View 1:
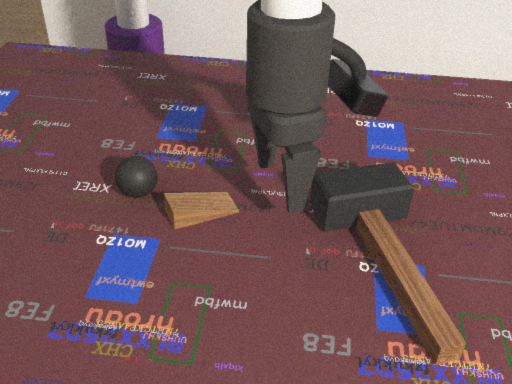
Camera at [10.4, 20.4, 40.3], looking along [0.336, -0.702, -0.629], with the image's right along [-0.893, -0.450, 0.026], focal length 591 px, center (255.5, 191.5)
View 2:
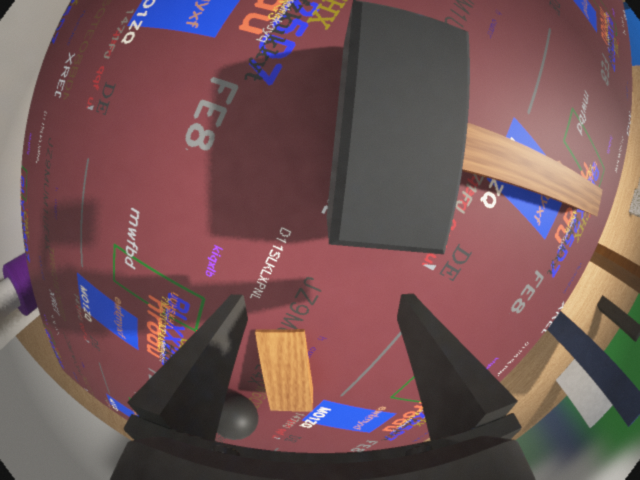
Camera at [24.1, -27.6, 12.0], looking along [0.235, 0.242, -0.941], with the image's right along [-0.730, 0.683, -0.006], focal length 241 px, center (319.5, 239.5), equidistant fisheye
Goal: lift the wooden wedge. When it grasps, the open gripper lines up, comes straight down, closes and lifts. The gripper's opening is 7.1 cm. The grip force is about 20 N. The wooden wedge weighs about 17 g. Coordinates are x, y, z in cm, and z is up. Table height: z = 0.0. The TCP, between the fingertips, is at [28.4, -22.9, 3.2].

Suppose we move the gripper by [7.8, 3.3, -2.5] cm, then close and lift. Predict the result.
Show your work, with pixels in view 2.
Open fingertips: [229, 367] and [323, 373]
Their height above the table: 0.7 cm
Way in: clear.
The fingers overlap it by 0.9 cm from their tips.
Width at the pads: 3.2 cm
Once gripped, the pads press on it head-on.
Weight: about 17 g
Center of mass: [288, 378], 0.7 cm horizontally from the middle of where it's gripped
The pads can hold that.
Answer: It's held firmly, and lifts cleanly.

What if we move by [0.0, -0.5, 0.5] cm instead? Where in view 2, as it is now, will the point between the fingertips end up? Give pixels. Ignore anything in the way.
[315, 308]

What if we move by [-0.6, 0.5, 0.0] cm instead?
[340, 307]

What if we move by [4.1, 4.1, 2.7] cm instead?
[318, 423]

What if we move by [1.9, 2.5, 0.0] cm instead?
[329, 356]

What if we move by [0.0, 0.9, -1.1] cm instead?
[334, 306]
